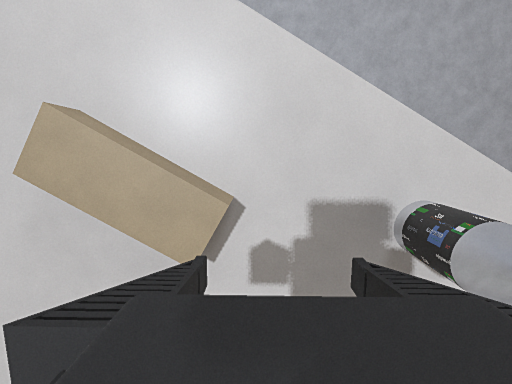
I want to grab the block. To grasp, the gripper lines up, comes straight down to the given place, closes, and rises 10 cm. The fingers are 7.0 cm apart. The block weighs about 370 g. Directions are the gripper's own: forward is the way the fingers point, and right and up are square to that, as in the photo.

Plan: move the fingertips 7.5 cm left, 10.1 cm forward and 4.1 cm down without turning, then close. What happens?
It slips out as the fingers close.

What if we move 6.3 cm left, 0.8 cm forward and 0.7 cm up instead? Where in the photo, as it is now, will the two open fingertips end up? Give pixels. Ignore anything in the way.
(89, 249) and (224, 251)

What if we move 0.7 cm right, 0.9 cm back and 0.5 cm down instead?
(218, 289) and (373, 291)
